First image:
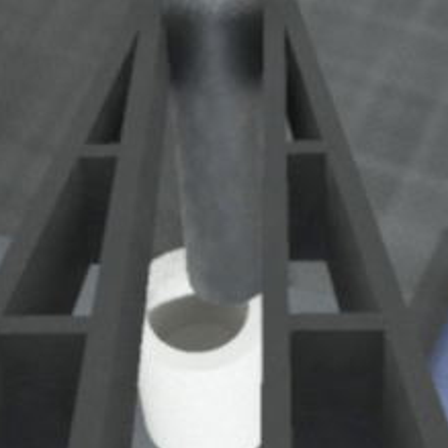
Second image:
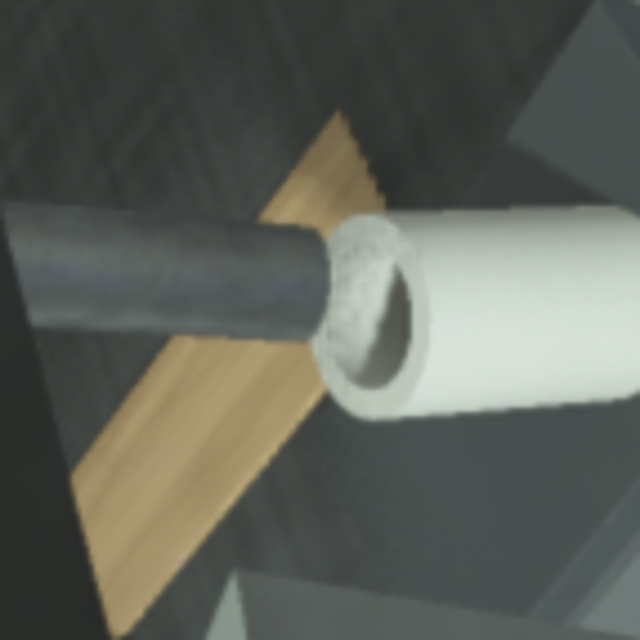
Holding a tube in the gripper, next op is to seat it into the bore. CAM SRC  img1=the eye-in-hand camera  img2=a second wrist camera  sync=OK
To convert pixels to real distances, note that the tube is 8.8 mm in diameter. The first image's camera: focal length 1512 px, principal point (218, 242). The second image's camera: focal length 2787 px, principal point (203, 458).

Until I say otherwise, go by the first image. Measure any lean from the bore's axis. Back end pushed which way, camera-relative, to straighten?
Toward the camera.

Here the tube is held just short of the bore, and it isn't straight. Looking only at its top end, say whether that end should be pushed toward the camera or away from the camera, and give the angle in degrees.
Toward the camera, 10.4°

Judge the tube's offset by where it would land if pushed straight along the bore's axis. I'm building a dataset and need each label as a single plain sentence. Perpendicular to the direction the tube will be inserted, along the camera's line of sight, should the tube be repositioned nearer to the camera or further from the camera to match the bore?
It should be repositioned further from the camera.

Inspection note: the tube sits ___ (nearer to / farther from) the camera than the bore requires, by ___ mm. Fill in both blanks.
Nearer to, 0.7 mm

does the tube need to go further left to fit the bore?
yes
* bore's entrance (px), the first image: (197, 307)
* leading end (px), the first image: (229, 273)
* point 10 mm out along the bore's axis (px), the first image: (192, 259)
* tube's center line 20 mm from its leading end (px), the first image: (221, 133)
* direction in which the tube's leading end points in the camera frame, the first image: [0.04, 0.68, 0.73]
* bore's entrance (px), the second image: (367, 317)
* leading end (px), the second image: (304, 284)
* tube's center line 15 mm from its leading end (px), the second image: (119, 271)
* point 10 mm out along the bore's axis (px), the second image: (260, 323)
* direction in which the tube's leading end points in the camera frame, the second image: [0.91, 0.04, 0.42]
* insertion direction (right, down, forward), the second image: [0.84, -0.07, 0.54]
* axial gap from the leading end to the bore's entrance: 7.7 mm
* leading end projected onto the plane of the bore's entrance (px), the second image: (386, 280)
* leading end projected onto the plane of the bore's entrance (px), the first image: (231, 310)

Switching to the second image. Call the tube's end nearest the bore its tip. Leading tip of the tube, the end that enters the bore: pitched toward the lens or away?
Toward the lens

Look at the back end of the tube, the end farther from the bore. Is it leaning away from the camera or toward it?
Away

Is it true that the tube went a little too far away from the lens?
No

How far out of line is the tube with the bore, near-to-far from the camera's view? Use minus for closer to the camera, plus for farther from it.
-2.6 mm
